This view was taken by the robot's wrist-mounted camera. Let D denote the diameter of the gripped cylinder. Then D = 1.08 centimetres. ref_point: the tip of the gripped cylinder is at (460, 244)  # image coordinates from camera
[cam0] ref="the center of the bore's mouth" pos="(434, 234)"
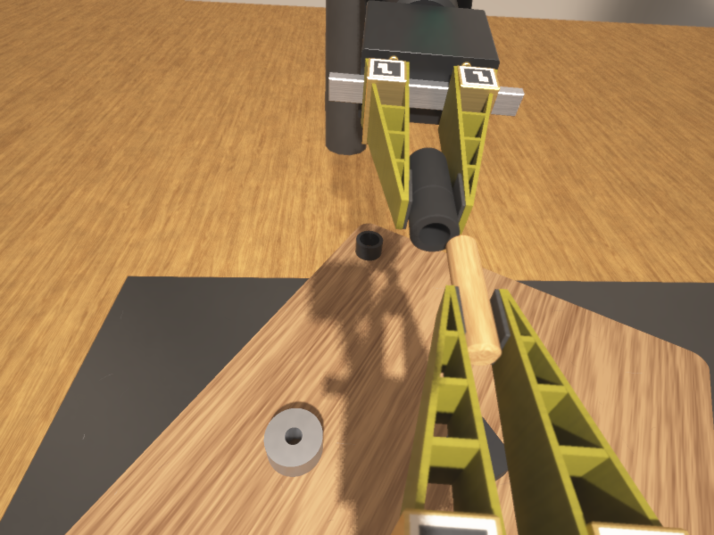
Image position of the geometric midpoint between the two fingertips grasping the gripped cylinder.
(470, 303)

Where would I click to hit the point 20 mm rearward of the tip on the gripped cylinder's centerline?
(468, 286)

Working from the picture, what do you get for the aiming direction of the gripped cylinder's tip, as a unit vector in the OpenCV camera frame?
[0.05, -0.72, 0.69]

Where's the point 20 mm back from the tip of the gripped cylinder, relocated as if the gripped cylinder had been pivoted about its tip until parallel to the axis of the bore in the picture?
(468, 286)

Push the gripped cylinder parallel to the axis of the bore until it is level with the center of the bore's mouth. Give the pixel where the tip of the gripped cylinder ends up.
(460, 242)

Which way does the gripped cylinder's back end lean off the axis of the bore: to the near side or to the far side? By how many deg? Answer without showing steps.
0.0°

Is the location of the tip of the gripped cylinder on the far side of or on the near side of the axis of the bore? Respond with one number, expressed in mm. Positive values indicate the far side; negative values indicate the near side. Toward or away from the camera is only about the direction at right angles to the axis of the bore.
5.7

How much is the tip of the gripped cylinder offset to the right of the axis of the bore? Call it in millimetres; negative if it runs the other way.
8.5
